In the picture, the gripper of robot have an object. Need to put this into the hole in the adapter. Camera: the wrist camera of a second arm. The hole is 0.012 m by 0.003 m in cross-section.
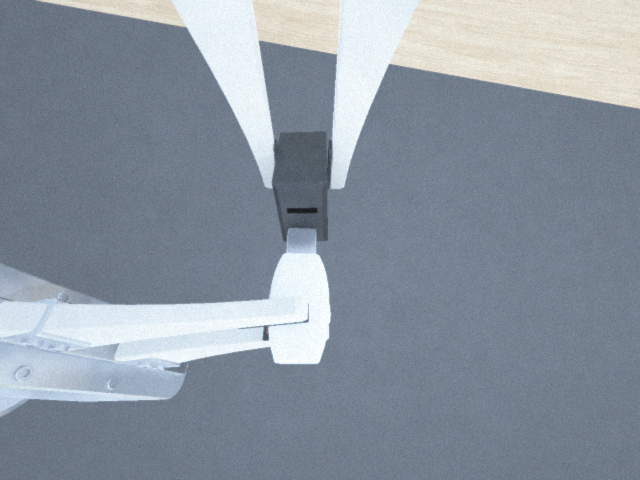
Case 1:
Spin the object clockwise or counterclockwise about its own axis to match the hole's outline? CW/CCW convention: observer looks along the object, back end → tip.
Counterclockwise
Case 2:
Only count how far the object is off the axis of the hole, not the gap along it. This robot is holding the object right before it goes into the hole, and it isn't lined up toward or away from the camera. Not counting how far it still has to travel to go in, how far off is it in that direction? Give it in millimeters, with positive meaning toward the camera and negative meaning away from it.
-10.3 mm
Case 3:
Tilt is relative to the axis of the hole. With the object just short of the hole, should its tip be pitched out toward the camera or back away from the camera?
Back away from the camera
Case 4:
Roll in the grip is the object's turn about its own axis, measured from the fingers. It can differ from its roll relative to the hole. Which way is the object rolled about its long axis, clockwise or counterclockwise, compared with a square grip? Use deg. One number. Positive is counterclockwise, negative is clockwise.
-22
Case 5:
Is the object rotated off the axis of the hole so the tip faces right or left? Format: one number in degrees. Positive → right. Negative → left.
-1
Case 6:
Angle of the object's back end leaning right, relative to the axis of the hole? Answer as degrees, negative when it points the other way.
1
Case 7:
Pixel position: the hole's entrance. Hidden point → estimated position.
(302, 210)
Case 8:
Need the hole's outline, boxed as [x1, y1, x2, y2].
[286, 207, 317, 213]
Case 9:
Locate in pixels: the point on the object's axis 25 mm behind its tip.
(299, 286)
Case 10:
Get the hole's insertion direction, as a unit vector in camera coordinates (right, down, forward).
[0.00, -0.77, 0.64]
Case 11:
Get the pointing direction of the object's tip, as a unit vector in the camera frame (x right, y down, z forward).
[0.00, -0.84, 0.55]
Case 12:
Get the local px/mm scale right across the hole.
2.6
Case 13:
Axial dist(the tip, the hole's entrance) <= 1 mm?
Yes
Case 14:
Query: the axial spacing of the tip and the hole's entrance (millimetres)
0.8
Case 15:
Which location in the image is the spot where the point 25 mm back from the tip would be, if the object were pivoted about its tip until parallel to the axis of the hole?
(299, 282)
